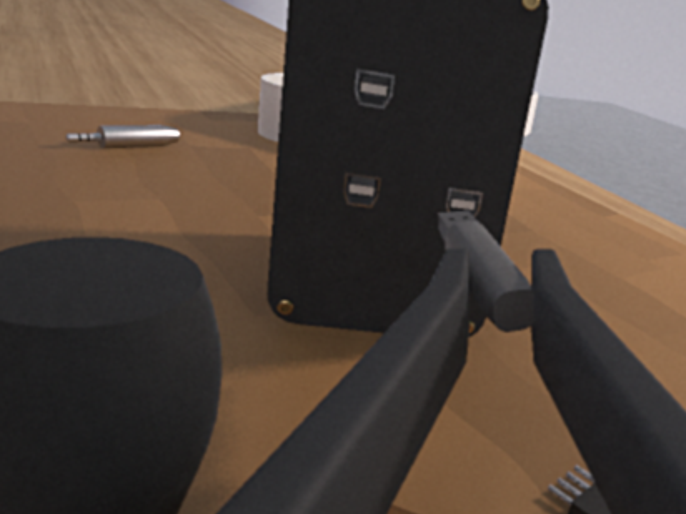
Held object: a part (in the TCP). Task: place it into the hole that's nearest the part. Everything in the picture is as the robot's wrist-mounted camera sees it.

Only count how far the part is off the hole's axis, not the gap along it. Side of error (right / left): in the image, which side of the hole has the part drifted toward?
Left
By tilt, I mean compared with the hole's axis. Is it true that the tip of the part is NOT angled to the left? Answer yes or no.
no
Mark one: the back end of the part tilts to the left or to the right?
right
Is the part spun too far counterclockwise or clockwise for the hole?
Counterclockwise
